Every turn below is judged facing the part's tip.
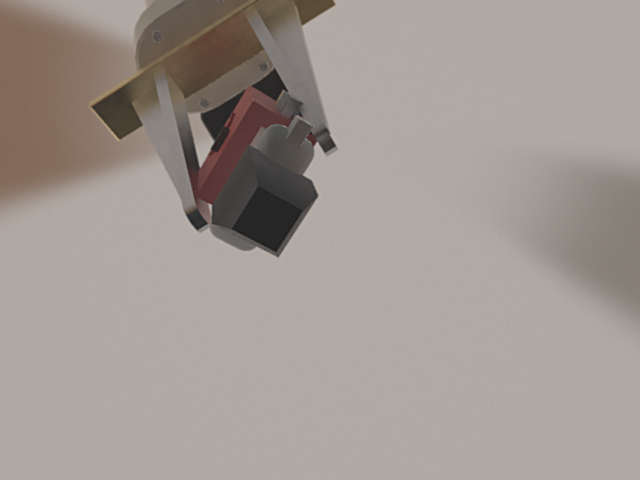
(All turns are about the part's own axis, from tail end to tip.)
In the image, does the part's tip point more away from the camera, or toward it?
Toward
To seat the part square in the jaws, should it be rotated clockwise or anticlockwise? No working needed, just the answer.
Clockwise
